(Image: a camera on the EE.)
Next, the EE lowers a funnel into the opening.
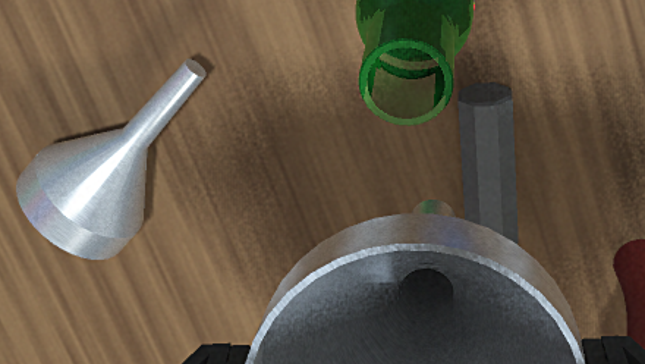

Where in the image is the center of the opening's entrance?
(405, 83)
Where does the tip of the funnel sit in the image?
(432, 222)
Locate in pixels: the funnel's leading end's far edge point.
(430, 244)
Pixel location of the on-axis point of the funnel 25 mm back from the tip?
(427, 280)
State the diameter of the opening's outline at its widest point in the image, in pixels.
78
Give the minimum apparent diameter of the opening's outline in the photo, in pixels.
71
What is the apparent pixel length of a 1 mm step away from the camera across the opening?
4.5
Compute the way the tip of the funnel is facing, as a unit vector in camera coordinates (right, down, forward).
[0.02, -0.19, 0.98]
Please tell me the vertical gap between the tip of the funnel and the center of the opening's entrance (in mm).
60.2
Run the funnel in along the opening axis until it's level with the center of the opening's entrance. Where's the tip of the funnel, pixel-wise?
(441, 74)
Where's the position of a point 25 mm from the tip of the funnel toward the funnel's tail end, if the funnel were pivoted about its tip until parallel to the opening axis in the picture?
(428, 310)
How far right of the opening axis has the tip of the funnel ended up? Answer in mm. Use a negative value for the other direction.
6.9
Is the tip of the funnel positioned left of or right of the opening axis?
right
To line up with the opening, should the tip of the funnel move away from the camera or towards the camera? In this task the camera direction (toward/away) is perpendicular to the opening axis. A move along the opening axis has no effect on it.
away
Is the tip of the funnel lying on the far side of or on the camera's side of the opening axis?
camera's side
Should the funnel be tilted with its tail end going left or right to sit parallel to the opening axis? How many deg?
1.1 degrees right
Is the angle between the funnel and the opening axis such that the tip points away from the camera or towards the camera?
away
